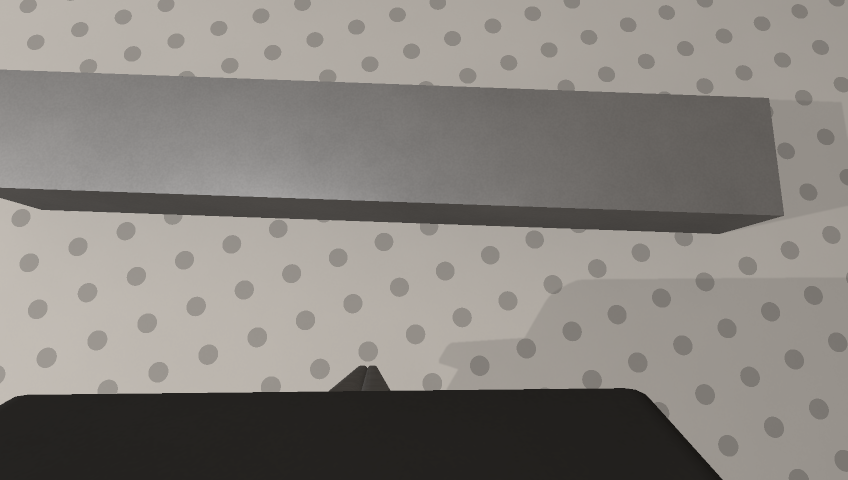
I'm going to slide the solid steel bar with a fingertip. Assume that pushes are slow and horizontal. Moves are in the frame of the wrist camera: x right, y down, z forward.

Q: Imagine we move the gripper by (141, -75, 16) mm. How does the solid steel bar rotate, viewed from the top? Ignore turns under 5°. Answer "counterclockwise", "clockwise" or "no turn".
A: counterclockwise

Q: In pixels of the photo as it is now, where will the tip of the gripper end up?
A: (757, 158)

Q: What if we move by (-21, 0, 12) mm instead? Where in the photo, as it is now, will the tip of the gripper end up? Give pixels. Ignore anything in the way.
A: (313, 363)

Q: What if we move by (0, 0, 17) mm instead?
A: (373, 359)

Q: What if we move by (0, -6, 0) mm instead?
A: (367, 356)
